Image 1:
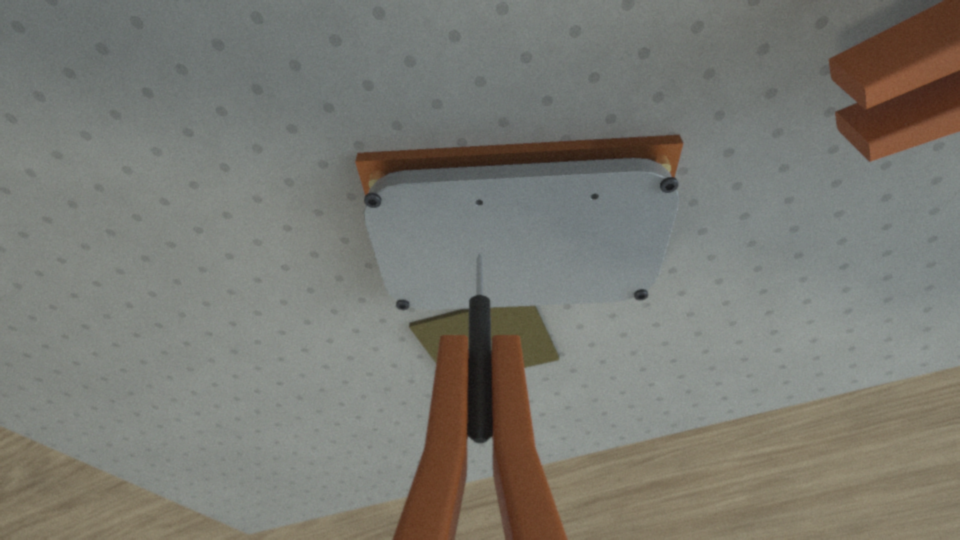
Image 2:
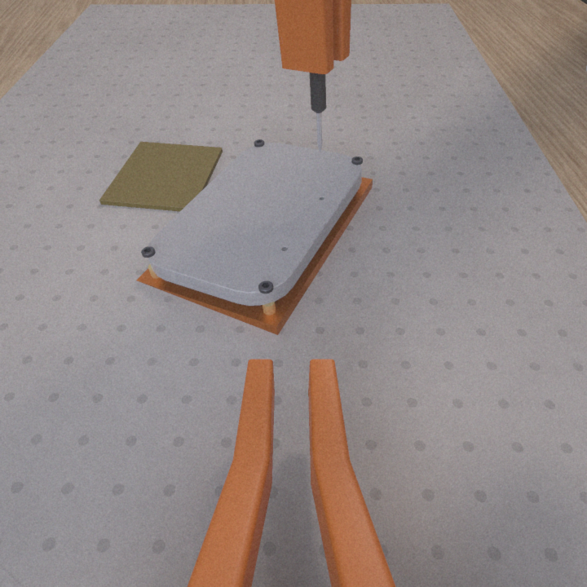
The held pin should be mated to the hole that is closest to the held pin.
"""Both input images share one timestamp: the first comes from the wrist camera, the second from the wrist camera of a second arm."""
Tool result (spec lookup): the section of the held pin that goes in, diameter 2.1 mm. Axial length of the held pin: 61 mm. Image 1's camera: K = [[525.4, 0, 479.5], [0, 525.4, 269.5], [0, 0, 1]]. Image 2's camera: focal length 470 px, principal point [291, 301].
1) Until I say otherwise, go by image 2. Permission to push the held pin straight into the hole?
Yes. It's lined up and straight, so push it straight in.
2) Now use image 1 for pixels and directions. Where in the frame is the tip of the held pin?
[479, 252]
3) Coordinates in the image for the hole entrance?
[479, 202]
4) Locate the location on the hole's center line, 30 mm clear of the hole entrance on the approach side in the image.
[479, 268]
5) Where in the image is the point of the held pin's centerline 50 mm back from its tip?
[480, 399]
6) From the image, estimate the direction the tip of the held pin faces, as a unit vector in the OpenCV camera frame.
[0.00, -0.75, 0.67]
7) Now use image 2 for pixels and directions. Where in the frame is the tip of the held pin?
[320, 152]
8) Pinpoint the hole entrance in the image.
[321, 198]
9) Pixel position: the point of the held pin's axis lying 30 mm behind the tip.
[317, 80]
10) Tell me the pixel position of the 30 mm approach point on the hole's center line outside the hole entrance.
[319, 137]
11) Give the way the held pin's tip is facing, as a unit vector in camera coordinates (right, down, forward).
[0.08, 0.69, 0.72]
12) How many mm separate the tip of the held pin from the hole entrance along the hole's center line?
23 mm
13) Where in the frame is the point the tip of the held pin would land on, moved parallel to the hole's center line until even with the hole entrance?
[321, 198]
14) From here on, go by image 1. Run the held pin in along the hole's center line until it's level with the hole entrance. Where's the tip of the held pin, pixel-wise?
[479, 202]
